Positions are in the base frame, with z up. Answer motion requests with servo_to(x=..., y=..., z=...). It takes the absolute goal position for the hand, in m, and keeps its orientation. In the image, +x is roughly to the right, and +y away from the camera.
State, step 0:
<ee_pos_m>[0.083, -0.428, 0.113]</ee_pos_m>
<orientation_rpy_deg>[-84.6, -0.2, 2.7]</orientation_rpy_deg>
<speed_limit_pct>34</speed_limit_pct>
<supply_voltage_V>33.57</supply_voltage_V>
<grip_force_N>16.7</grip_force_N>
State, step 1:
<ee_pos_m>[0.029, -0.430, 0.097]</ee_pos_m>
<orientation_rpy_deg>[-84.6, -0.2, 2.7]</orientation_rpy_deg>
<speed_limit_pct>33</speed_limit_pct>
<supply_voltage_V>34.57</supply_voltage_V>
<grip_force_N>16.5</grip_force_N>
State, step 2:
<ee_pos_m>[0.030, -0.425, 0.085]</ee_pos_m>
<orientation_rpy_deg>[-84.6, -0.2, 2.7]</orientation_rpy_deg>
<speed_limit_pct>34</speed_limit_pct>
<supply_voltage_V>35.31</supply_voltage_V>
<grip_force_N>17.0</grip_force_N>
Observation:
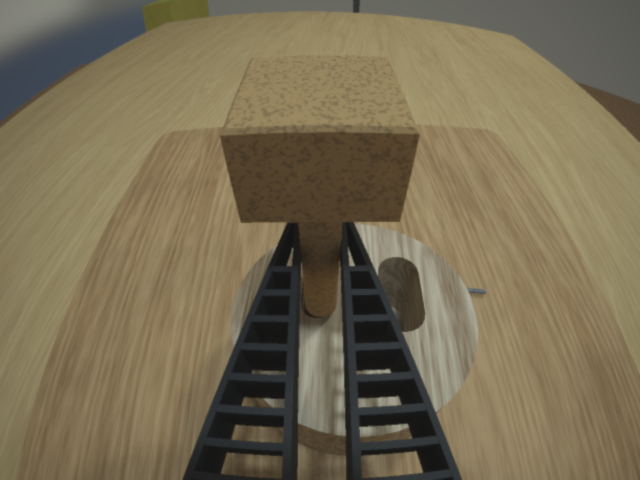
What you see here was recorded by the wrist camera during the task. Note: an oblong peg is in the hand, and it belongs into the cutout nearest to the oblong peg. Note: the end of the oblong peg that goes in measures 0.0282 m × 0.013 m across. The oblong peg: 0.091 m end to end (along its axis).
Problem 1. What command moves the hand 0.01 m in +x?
servo_to(x=0.040, y=-0.425, z=0.085)
